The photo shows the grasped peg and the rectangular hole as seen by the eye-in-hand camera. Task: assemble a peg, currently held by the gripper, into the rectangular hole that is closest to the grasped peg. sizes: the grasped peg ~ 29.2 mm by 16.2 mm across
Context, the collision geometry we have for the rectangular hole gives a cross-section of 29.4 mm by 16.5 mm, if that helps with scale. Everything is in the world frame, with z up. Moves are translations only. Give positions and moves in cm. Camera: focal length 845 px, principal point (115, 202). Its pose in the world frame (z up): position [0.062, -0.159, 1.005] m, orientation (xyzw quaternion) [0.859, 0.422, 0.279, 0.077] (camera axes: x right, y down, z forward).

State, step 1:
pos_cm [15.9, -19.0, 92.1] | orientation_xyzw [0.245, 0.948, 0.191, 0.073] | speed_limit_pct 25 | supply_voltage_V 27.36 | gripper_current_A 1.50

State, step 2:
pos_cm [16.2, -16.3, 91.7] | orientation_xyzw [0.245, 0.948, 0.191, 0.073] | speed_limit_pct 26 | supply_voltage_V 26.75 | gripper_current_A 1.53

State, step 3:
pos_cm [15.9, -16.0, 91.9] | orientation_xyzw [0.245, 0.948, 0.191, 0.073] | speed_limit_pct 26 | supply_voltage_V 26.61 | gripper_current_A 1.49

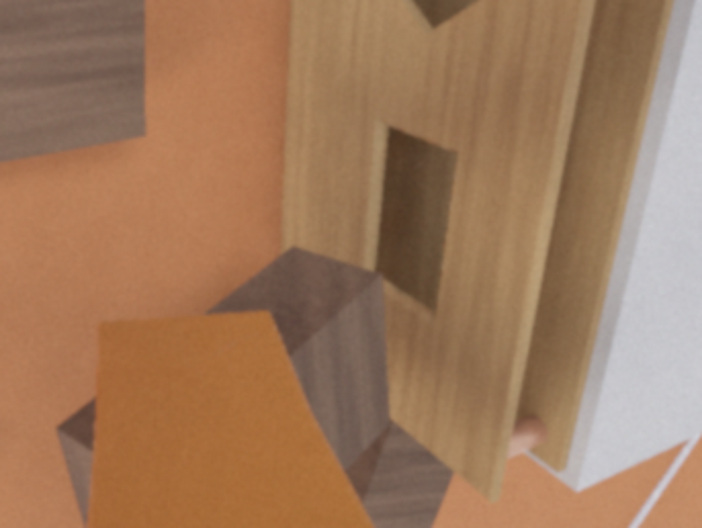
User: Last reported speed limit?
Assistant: 26%
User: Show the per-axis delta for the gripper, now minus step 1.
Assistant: [0.0, 3.0, -0.2]
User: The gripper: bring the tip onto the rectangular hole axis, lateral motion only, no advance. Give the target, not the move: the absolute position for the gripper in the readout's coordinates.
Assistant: [14.7, -15.3, 91.3]
